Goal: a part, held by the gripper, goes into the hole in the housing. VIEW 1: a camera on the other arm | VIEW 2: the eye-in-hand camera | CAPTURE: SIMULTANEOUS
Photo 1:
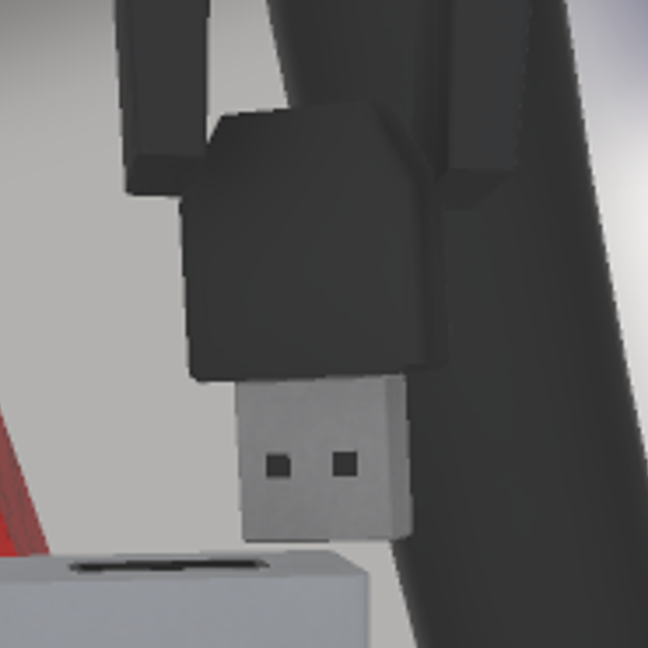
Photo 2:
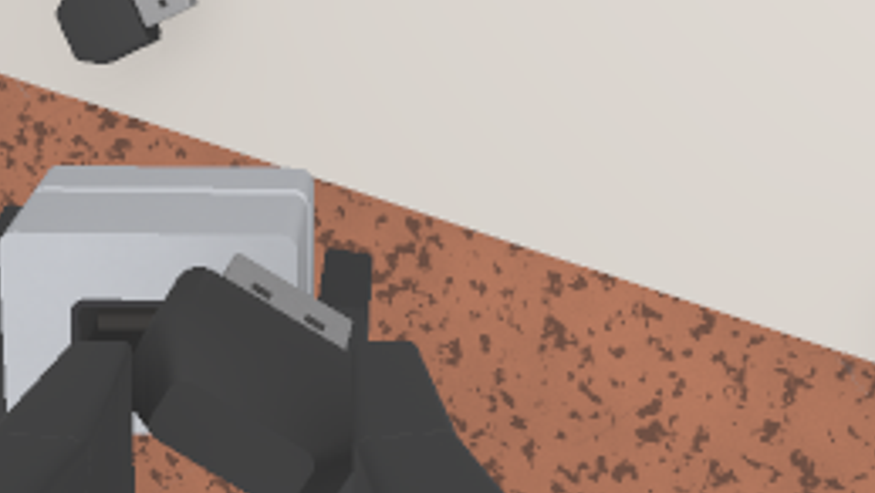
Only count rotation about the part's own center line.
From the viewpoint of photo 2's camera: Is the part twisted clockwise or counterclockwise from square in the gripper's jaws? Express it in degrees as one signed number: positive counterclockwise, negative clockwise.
-31

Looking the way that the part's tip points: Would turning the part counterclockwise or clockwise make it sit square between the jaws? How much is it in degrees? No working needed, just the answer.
31° counterclockwise
